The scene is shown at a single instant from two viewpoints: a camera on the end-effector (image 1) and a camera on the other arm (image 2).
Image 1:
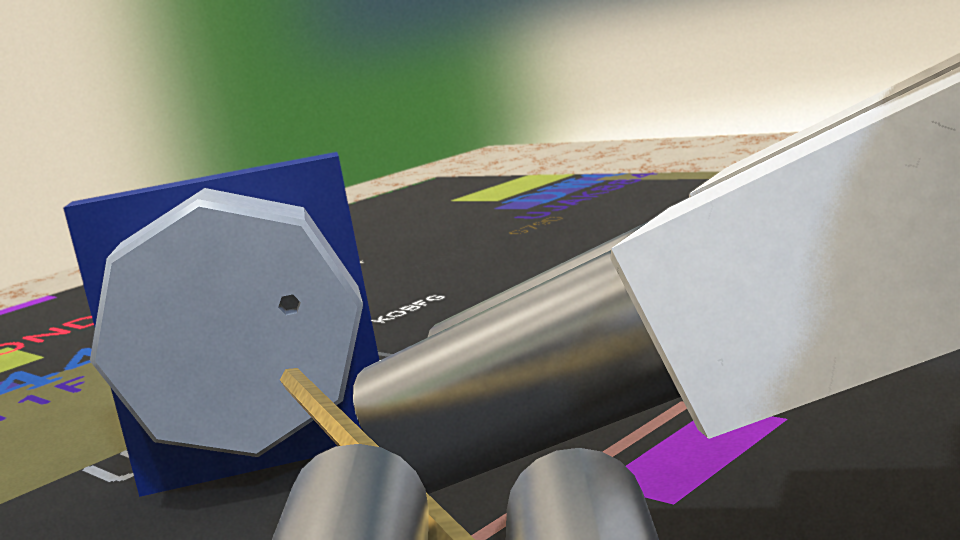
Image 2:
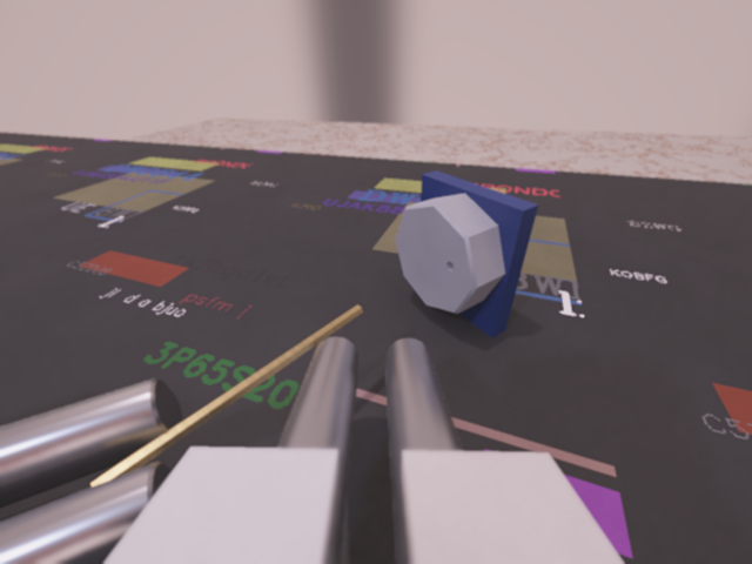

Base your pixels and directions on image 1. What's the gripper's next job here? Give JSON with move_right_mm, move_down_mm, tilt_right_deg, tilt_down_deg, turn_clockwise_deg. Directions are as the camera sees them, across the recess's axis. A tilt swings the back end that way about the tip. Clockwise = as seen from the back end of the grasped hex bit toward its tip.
{"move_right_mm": -0.3, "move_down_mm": -1.0, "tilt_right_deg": -13, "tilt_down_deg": 3, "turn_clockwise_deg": -11}
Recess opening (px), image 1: [289, 304]
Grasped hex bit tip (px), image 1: [291, 378]
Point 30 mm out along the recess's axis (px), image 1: [289, 347]
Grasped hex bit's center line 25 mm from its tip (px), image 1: [335, 423]
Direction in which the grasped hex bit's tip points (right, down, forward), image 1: [-0.39, -0.14, 0.91]
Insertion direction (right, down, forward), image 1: [-0.17, -0.20, 0.96]
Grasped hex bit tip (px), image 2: [359, 308]
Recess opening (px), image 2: [450, 266]
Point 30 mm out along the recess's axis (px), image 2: [391, 292]
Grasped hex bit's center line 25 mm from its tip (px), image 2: [301, 348]
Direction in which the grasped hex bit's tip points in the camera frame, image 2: [0.67, -0.43, 0.60]
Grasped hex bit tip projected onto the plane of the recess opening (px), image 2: [450, 268]
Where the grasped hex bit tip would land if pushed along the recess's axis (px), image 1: [291, 309]
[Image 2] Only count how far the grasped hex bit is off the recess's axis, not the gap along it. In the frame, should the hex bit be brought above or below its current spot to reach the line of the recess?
Above
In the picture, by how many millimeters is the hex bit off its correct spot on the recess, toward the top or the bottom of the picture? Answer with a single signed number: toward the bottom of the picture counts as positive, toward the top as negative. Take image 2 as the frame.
+0.8 mm
